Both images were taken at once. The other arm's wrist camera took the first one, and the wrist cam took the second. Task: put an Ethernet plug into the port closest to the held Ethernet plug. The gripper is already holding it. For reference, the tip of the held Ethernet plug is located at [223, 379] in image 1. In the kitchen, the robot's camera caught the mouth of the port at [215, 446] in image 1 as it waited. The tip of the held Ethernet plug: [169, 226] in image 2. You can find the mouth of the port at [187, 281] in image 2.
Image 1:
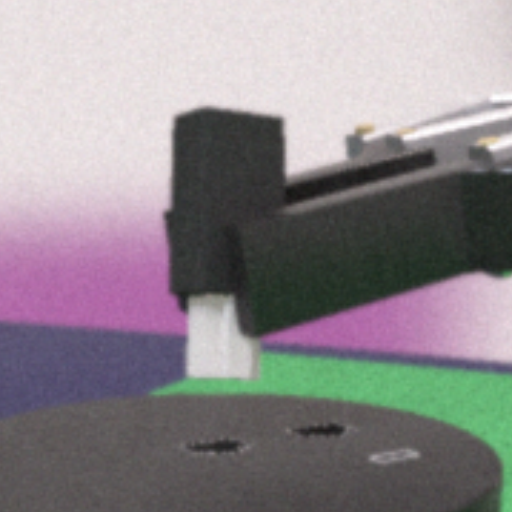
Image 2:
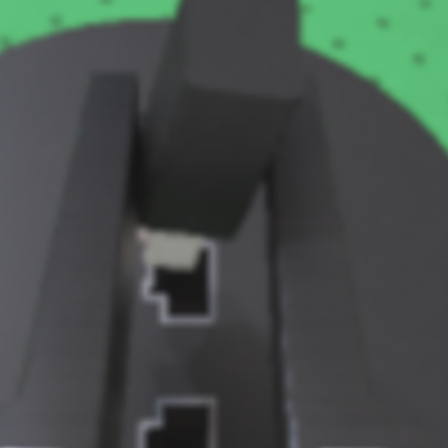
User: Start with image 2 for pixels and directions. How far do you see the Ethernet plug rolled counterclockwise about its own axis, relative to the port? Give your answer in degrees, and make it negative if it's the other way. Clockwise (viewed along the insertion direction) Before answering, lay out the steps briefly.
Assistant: Across its tip, its midline runs from [138, 223] to [199, 230]
Matched to the port, that would run from [138, 223] to [199, 229]
So it's rolled about 1° clockwise
Answer: -1
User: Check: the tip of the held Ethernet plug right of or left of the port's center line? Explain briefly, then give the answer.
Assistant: Tip at [169, 226], port at [187, 281]
Gap along the axis ≈ 13.3 mm
Pushed straight in, it lands at [167, 280]
Its miss has a component of 20.0 px left
Scale that way ≈ 6.77 px/mm
Offset = 20.0 / 6.77 = 3.0 mm
Answer: left
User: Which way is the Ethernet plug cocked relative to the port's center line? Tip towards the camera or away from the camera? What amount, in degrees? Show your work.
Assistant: Tip at [169, 226]
30 mm back along its center line: [211, 113]
If it were straight, that would be at [174, 84]
The difference has a component of 24.5 px towards the camera
At about 6.24 px/mm, that's 24.5 / 6.24 = 3.9 mm
Its upper end leans asin(3.9 / 30) = 7° that way, so its tip points away from the camera
Answer: 7° away
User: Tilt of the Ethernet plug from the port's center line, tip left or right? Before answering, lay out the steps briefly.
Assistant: Tip at [169, 226]
30 mm back along its center line: [211, 113]
If it were straight, that would be at [174, 84]
The difference has a component of 38.5 px right
At about 8.07 px/mm, that's 38.5 / 8.07 = 4.8 mm
Its upper end leans asin(4.8 / 30) = 9° that way, so its tip points left
Answer: left
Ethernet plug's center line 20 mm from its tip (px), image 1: [226, 270]
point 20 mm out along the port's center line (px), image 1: [214, 341]
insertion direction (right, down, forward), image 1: [0.04, 0.98, 0.22]
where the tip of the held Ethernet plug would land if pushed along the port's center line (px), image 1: [223, 449]
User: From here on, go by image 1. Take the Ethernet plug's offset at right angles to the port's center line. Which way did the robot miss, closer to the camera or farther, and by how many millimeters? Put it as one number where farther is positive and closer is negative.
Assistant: -2.6 mm
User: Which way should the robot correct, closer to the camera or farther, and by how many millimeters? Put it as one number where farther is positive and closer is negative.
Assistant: +2.6 mm
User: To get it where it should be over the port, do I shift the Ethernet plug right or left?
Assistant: left
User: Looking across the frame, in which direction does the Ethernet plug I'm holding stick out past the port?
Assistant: To the right.
